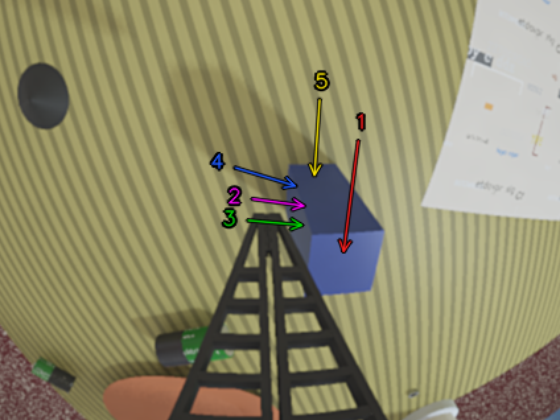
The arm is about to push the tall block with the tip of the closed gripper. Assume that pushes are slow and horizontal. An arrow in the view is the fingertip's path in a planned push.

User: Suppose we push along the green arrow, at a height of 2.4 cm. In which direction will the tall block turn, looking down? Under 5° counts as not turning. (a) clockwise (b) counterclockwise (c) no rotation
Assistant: b
